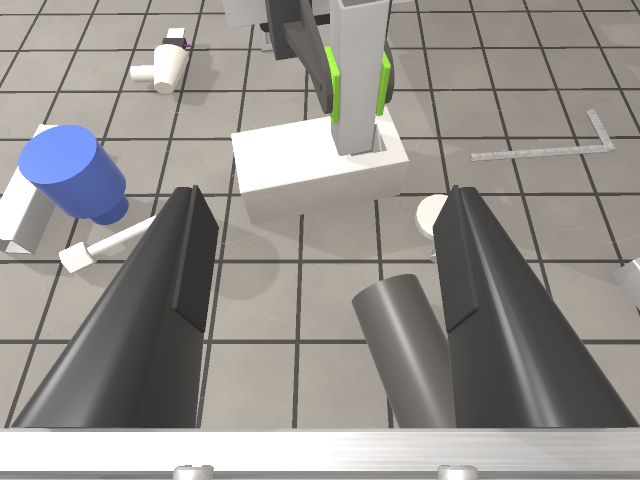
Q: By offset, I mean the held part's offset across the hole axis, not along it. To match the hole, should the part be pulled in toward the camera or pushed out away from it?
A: Pushed out
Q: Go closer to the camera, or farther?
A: Farther.
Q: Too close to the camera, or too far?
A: Too close.
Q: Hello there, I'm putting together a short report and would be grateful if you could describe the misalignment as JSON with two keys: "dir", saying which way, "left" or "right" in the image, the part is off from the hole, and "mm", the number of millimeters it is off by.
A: {"dir": "left", "mm": 6.0}
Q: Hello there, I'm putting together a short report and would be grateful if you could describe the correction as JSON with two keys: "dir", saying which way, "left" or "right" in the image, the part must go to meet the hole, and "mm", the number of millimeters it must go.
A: {"dir": "right", "mm": 6.0}
